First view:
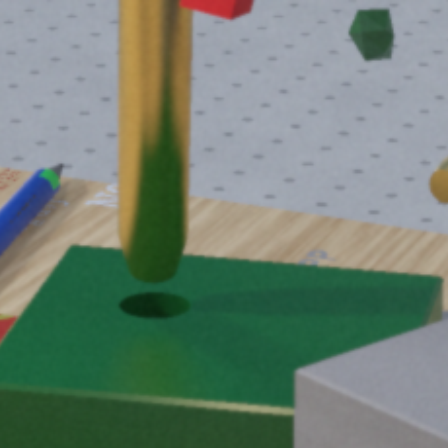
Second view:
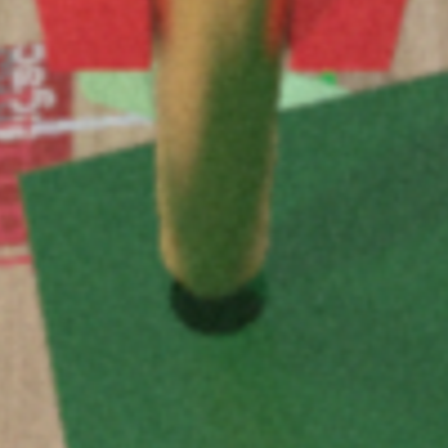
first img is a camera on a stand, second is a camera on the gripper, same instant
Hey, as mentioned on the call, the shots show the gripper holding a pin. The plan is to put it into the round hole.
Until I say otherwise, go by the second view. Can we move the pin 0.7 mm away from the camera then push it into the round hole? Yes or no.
No. Swing the pin's tail end 5° left and 12° away from the camera, pivoting on its tip. Then make that move, and slide it straight in.
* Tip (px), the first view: x=152, y=269
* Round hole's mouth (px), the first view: x=154, y=305
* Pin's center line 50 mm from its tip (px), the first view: x=155, y=36
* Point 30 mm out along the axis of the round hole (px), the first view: x=152, y=156
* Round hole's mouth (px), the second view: x=219, y=292
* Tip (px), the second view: x=212, y=266
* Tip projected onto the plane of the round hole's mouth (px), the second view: x=218, y=297
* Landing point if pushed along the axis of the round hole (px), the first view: x=153, y=306
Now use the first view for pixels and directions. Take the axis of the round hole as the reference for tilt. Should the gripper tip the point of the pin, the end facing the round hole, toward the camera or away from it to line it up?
Toward the camera
